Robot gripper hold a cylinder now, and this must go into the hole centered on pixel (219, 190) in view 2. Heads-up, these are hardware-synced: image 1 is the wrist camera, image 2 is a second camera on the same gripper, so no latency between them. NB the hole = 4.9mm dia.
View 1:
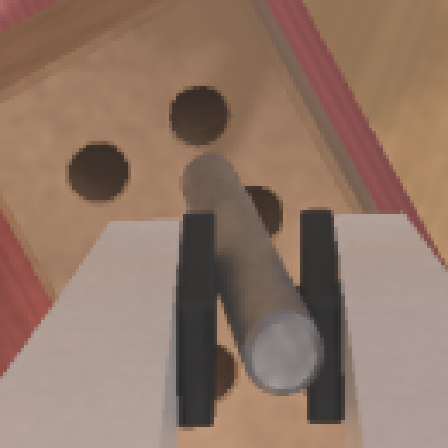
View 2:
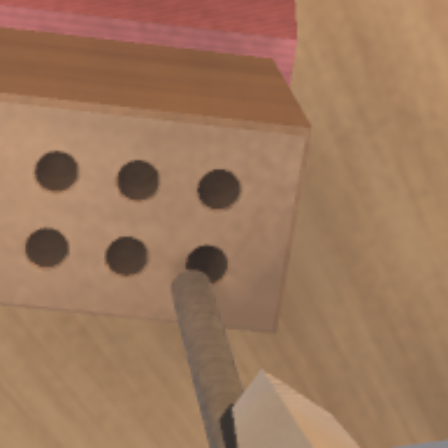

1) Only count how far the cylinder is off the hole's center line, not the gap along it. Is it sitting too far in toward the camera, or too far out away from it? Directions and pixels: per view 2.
Too far out away from it

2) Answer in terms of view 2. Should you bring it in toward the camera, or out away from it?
In toward the camera

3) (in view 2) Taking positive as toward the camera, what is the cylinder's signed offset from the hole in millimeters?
-7 mm

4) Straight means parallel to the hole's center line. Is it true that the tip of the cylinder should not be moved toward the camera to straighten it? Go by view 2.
Yes

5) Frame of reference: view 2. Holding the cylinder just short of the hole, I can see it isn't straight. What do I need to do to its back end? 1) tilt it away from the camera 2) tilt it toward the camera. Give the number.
2

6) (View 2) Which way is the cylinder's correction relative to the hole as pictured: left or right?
Right
